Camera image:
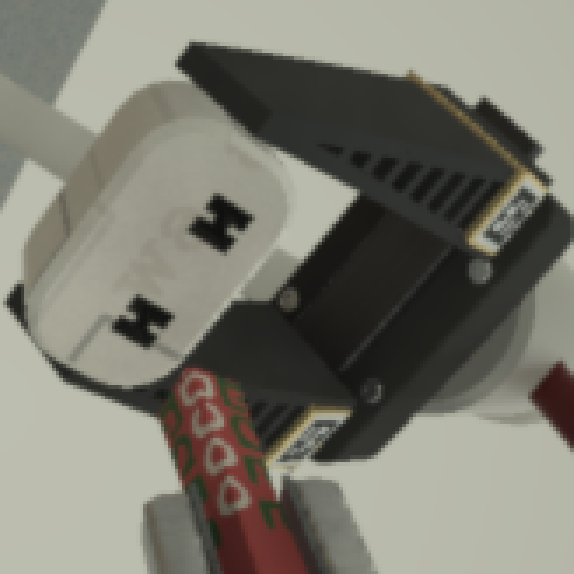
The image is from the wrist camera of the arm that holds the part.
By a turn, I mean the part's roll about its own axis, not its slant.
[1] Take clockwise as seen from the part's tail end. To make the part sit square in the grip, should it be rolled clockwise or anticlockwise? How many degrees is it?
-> anticlockwise, 29°

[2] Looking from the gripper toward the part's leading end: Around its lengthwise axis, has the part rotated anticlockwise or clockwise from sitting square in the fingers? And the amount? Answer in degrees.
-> clockwise, 29°

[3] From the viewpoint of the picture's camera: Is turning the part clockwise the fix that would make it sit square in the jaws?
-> no

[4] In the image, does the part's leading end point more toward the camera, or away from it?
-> away

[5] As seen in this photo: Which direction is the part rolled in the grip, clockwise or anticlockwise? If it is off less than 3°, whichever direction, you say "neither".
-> clockwise
